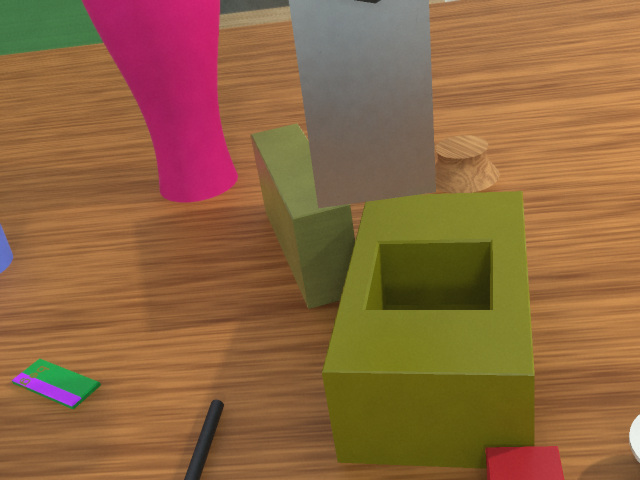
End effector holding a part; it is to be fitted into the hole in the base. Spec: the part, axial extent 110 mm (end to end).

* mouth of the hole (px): (430, 272)
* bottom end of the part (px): (369, 169)
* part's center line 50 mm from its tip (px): (358, 43)
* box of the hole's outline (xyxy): [365, 240, 490, 308]
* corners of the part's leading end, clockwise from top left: (310, 149), (416, 135), (436, 192), (318, 208)
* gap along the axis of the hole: 46.4 mm
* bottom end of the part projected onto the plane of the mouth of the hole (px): (381, 271)
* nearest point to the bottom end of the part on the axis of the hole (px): (422, 168)
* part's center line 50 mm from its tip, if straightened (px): (354, 39)
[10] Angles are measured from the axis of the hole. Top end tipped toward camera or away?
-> toward
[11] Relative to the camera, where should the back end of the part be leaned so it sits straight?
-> Away from the camera
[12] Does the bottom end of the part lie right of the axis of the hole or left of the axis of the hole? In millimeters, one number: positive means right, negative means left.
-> -19.2
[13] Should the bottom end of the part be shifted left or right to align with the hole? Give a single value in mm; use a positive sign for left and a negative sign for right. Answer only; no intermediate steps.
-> -19.2
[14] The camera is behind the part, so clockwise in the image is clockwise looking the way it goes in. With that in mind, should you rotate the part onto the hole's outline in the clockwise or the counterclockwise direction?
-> Rotate it in the clockwise direction.
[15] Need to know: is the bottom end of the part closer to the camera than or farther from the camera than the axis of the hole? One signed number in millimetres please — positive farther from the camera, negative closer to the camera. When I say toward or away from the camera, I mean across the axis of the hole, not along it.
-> 3.7
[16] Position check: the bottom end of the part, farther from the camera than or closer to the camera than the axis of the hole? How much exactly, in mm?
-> farther, 3.7 mm
